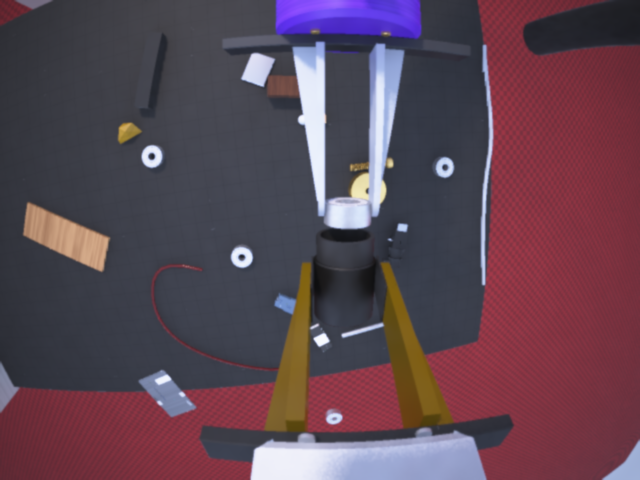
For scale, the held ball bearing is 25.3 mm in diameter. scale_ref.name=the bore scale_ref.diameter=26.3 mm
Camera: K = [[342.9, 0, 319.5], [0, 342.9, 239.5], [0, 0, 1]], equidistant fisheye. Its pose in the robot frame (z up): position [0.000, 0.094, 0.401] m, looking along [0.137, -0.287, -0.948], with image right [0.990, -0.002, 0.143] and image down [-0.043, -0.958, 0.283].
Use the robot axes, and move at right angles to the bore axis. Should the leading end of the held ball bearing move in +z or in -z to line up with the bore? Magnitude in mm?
+z, 8.1 mm
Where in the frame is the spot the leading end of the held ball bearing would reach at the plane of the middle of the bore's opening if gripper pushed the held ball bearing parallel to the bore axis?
(347, 230)
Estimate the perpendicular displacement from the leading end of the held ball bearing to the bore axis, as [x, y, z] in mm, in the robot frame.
[-2.7, -0.1, 8.1]
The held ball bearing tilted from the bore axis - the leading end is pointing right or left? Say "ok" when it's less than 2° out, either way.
ok
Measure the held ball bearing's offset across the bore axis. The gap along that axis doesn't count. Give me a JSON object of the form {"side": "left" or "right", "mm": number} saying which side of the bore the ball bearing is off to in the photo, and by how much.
{"side": "right", "mm": 0.9}
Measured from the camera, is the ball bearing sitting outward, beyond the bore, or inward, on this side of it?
Outward
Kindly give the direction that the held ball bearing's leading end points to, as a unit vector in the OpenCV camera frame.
[0.00, 0.95, 0.30]
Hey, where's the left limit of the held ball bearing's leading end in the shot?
(324, 221)
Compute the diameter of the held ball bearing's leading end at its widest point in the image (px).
47 px
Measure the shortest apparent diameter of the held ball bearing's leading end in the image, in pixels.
12 px
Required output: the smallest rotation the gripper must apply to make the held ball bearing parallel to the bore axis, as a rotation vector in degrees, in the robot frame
[0, 0, 0]
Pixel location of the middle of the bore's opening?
(345, 234)
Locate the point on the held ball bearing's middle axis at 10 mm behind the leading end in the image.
(347, 204)
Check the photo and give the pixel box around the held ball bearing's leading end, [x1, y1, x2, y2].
[324, 216, 370, 228]
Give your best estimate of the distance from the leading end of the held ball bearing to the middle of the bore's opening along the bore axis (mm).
4.5 mm
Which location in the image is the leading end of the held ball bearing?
(347, 222)
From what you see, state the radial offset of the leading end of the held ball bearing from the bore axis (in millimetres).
8.5 mm
